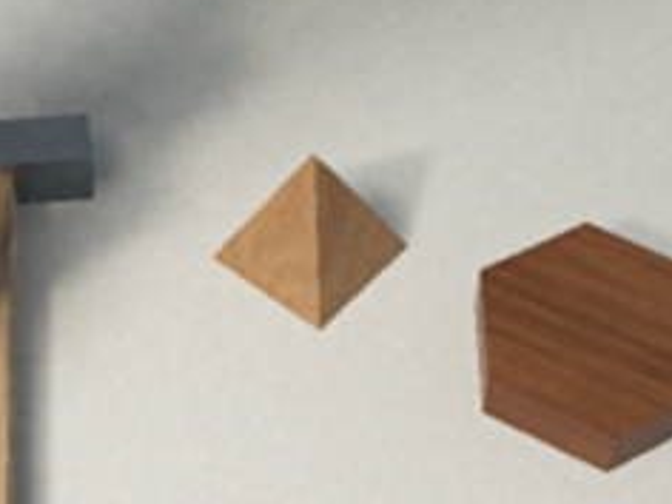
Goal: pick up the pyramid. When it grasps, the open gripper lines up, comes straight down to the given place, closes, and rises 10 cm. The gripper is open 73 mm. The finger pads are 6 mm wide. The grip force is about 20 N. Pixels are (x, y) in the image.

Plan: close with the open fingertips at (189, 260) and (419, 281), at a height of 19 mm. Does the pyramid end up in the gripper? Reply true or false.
false
